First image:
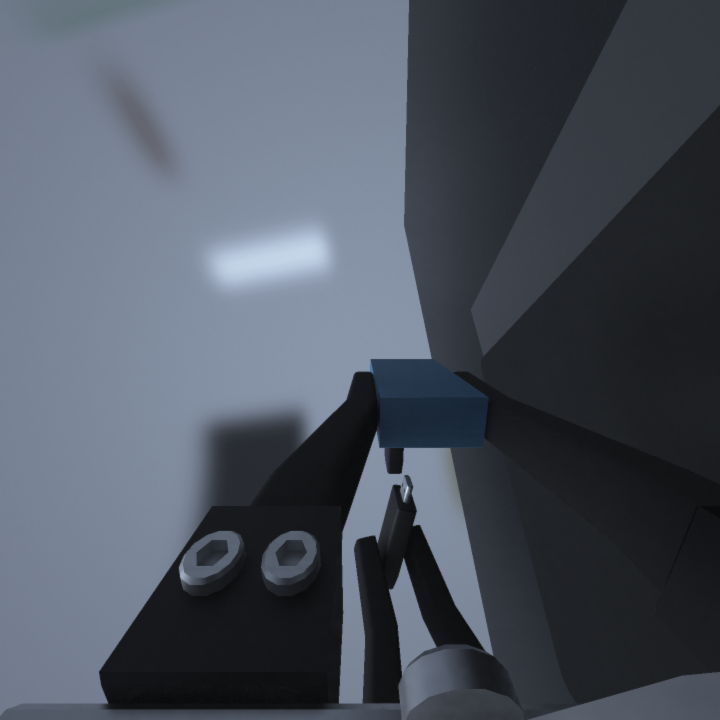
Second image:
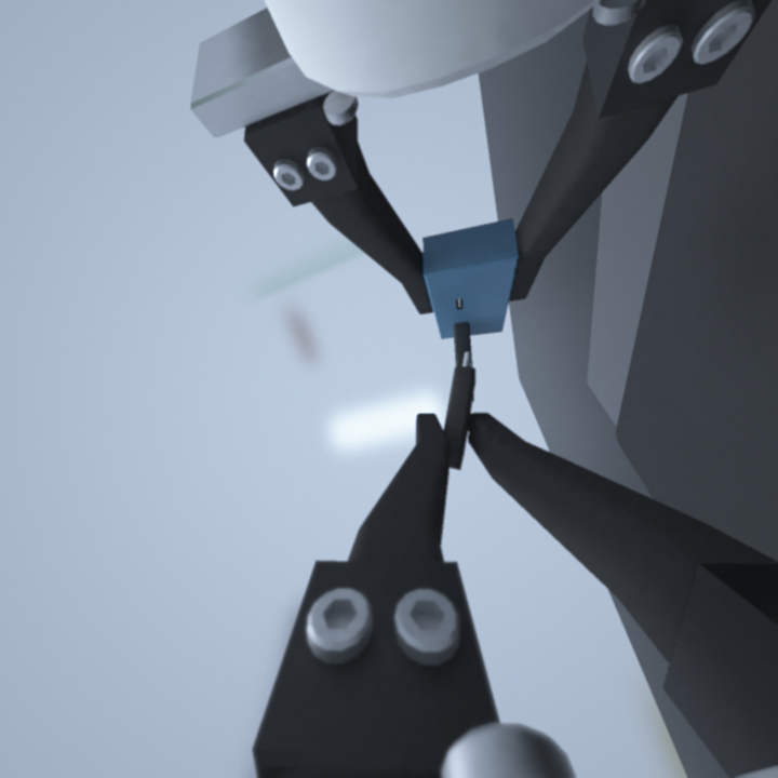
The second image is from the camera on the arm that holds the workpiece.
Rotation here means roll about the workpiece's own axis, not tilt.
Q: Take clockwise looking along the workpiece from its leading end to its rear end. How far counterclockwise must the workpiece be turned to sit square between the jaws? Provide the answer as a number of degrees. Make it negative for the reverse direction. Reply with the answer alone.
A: +15

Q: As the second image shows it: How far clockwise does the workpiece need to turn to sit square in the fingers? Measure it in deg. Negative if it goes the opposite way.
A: +15
